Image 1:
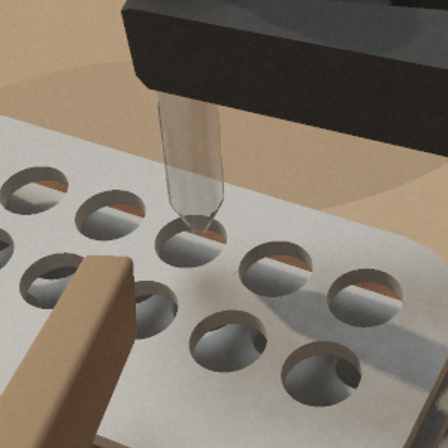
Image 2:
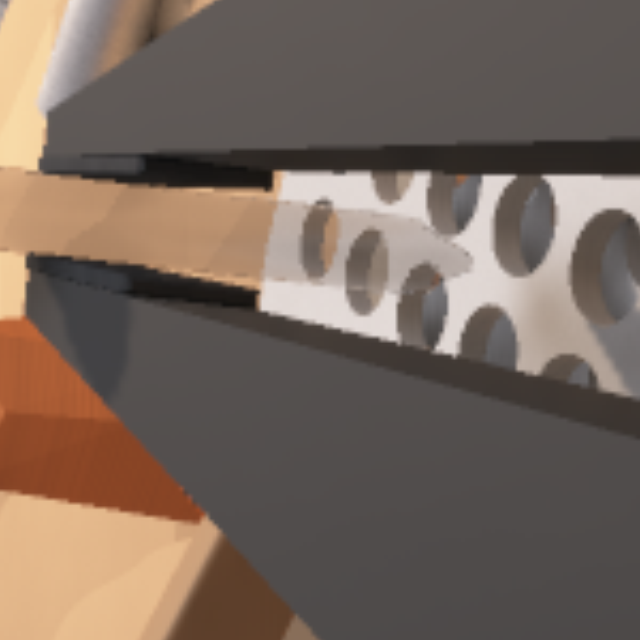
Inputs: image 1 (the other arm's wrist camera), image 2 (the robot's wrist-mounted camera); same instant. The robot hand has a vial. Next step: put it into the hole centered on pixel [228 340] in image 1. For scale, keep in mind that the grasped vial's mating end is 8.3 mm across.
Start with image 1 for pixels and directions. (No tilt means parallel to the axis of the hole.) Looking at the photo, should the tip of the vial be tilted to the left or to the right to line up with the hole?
To the right.

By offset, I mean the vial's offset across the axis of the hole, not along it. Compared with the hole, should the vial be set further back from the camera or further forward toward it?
Further forward

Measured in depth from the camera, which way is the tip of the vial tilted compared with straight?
Away from the camera
